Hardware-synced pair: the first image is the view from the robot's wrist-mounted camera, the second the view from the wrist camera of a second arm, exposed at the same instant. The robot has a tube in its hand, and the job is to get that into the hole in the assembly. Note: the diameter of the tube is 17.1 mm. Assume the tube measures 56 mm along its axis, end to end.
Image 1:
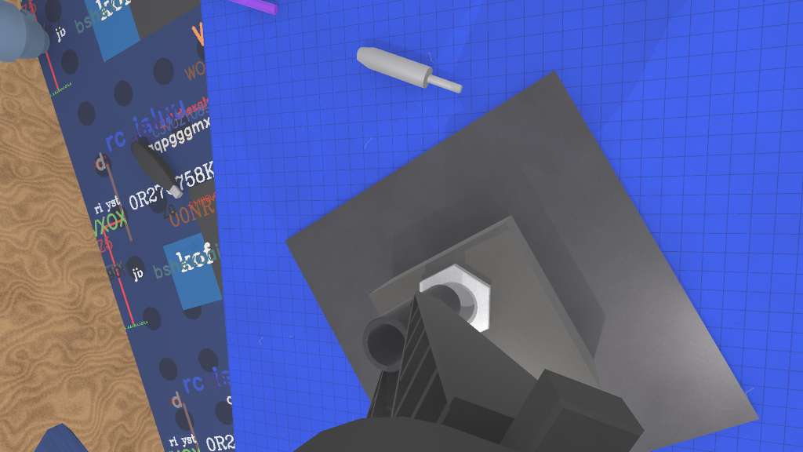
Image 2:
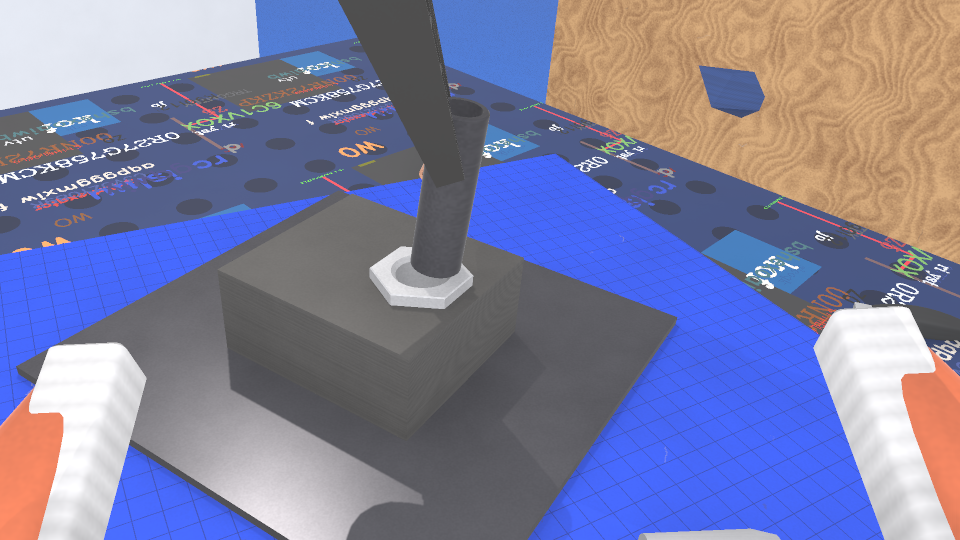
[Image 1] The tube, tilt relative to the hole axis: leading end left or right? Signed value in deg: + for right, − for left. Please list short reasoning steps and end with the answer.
Leading end at (440, 304)
50 mm back along its center line: (394, 339)
If it were straight, that would be at (405, 350)
The difference has a component of 11.4 px left
At about 3.04 px/mm, that's 11.4 / 3.04 = 3.8 mm
Its back end leans asin(3.8 / 50) = 4° that way, so its leading end points right
=> +4
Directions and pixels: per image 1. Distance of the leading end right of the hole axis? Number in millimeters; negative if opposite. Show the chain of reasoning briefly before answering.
Leading end at (440, 304), hole at (453, 305)
Gap along the axis ≈ 2.1 mm
Pushed straight in, it lands at (442, 303)
Its miss has a component of 11.3 px left
Scale that way ≈ 2.31 px/mm
Offset = 11.3 / 2.31 = 4.9 mm
=> -4.9
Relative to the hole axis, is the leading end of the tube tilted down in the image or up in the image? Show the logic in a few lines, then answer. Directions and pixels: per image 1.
Leading end at (440, 304)
50 mm back along its center line: (394, 339)
If it were straight, that would be at (405, 350)
The difference has a component of 9.4 px up in the image
At about 3.05 px/mm, that's 9.4 / 3.05 = 3.1 mm
Its back end leans asin(3.1 / 50) = 4° that way, so its leading end points down in the image
=> down
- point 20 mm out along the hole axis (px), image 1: (442, 320)
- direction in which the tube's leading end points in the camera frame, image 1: [0.38, -0.05, 0.92]
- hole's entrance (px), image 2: (421, 270)
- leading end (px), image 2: (435, 263)
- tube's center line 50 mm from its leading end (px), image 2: (458, 125)
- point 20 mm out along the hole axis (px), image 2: (423, 218)
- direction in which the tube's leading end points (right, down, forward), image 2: [-0.16, 0.82, 0.55]
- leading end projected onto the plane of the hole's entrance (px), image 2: (435, 268)
